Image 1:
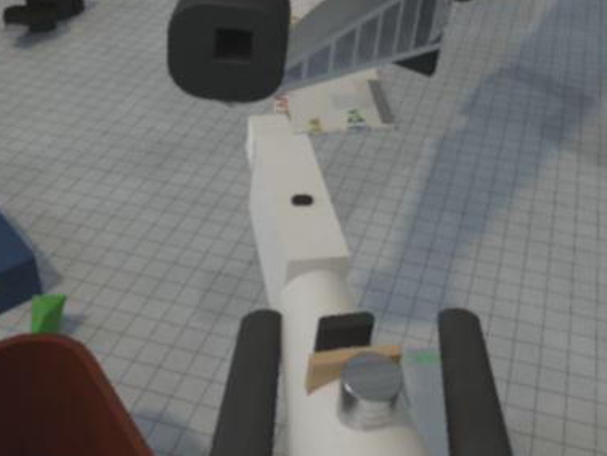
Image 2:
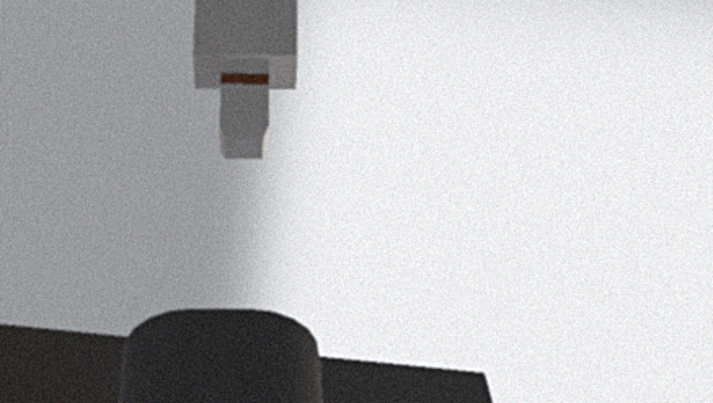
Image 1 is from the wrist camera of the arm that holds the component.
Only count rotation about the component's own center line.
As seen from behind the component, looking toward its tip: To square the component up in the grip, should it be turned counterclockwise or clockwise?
Counterclockwise
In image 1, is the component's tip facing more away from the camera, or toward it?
Away
